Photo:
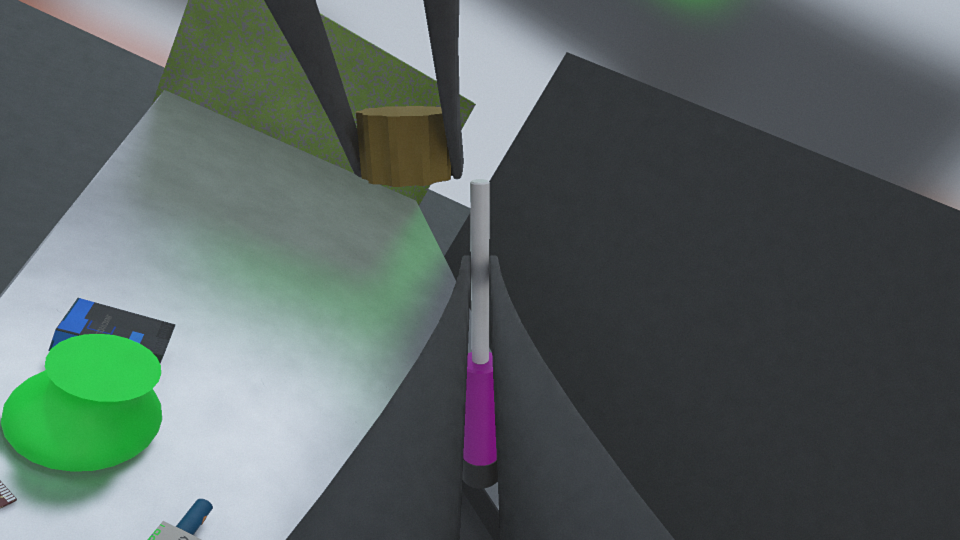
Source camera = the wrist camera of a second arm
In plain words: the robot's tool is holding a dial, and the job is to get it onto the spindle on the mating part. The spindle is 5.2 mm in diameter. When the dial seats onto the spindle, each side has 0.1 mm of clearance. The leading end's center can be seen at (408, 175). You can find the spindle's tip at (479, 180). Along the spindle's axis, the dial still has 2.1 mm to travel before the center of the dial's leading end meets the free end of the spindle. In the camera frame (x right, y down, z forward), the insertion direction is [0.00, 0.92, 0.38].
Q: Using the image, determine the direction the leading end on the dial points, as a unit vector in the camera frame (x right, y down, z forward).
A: [0.00, 0.92, 0.38]
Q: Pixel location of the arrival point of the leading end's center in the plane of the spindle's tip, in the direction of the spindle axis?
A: (409, 183)
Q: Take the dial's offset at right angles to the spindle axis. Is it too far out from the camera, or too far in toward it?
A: Too far in toward the camera, 1.8 mm.
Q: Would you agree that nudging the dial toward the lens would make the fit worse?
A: Yes
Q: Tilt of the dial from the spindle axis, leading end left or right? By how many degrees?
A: 0.0°
